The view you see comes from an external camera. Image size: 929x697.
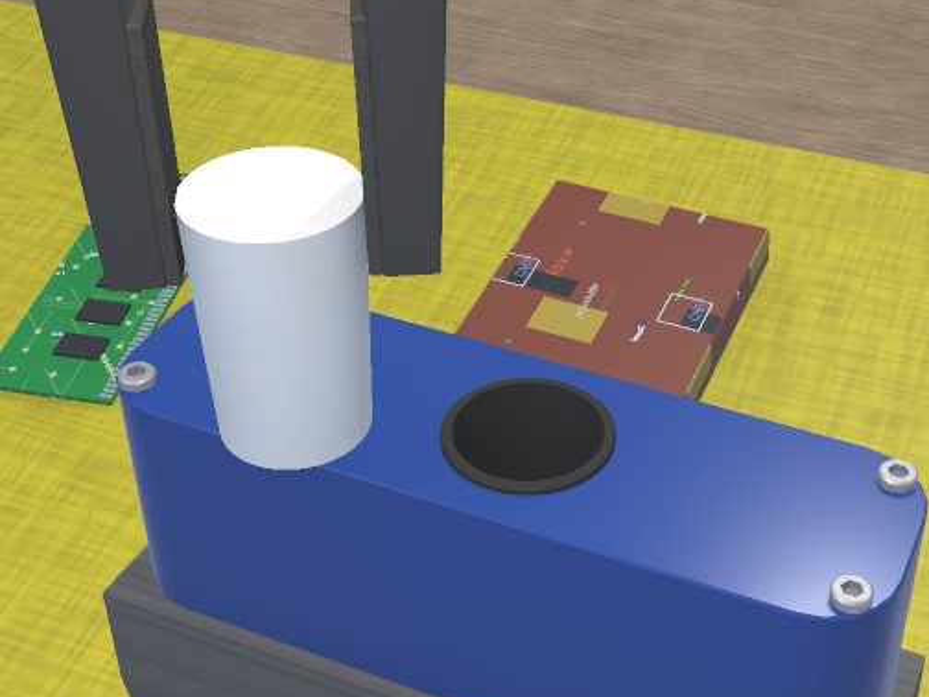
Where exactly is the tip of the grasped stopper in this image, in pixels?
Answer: (296, 420)

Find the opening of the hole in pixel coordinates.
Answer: (528, 429)

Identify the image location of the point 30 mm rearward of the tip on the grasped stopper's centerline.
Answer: (274, 230)

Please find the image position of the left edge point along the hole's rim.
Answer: (451, 435)

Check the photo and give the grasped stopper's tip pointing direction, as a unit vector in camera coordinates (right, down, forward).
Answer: [-0.02, 0.82, 0.57]

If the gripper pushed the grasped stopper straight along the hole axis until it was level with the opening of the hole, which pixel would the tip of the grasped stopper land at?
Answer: (302, 471)

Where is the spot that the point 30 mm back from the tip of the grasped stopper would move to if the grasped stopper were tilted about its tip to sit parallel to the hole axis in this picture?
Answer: (274, 231)

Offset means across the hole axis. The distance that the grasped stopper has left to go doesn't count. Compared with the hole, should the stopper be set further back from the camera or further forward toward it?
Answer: Further back

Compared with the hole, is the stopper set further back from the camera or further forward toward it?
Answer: Further forward
